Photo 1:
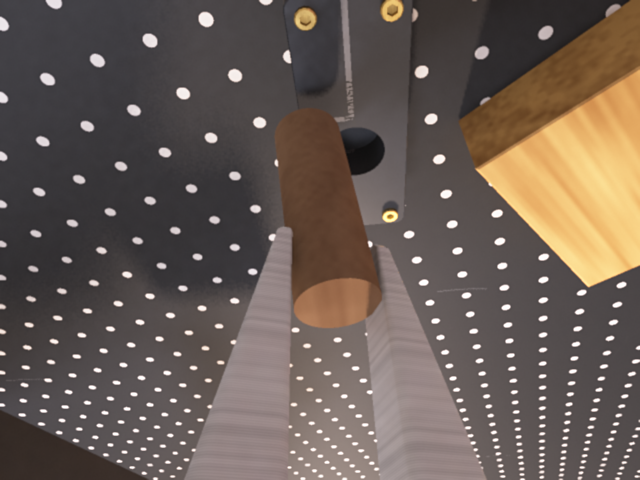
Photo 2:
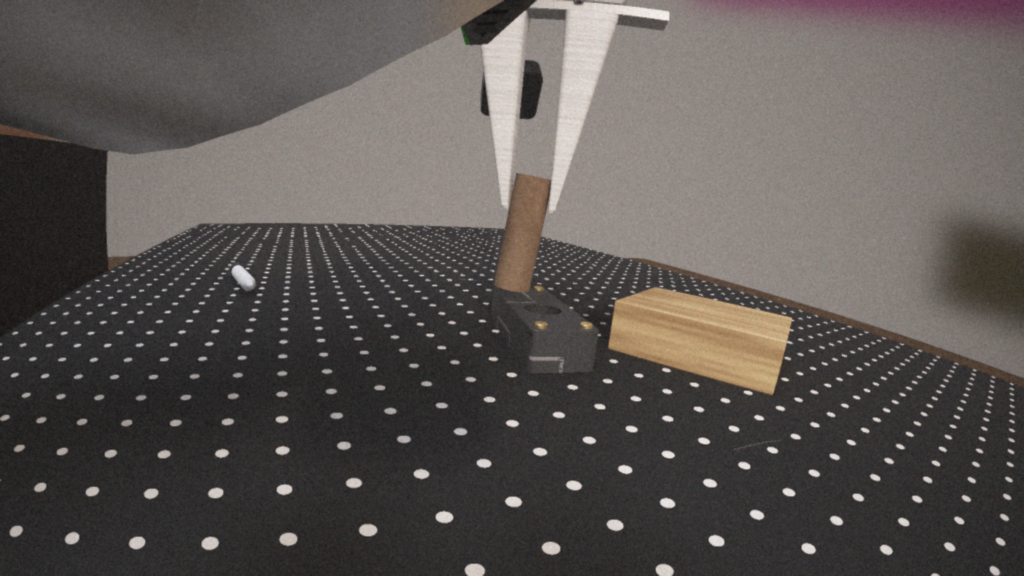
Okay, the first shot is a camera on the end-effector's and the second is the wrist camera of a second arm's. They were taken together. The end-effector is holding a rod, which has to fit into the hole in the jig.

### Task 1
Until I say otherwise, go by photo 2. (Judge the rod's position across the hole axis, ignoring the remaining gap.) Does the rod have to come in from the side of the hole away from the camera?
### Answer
Yes

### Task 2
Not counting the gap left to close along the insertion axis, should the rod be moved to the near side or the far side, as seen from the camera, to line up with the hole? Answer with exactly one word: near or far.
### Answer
near

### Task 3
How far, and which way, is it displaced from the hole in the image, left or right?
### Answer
17.3 mm left

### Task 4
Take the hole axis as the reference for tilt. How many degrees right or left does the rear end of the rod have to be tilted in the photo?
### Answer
6° left.

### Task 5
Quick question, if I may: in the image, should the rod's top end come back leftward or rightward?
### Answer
It should come back 6° leftward.
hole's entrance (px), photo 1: (354, 152)
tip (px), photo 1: (307, 136)
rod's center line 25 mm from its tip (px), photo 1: (318, 195)
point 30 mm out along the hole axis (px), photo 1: (362, 218)
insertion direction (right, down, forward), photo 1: [-0.02, -0.75, 0.67]
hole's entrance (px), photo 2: (542, 309)
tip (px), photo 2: (511, 286)
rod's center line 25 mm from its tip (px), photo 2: (521, 240)
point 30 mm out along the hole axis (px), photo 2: (549, 251)
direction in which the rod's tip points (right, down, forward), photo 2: [-0.20, 0.96, 0.22]
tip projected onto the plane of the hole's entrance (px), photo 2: (510, 301)
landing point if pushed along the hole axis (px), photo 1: (307, 120)

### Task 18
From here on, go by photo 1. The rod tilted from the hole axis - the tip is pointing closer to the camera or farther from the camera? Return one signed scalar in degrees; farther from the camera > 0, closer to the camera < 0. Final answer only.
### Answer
-2
